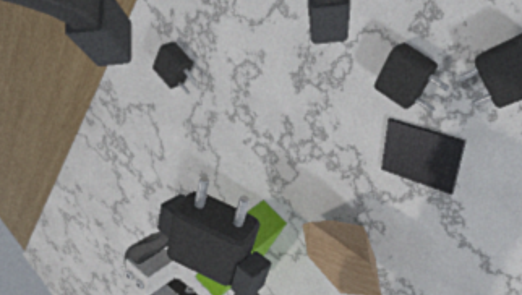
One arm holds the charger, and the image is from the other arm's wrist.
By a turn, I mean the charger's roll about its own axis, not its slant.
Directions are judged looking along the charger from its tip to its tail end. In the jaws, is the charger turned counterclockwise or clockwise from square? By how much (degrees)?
15° counterclockwise
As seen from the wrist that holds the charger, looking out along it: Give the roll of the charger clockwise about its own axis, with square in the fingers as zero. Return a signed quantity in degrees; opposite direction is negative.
+15
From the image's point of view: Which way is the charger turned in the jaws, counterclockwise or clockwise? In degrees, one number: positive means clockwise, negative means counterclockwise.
-15
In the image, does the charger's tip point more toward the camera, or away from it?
Toward
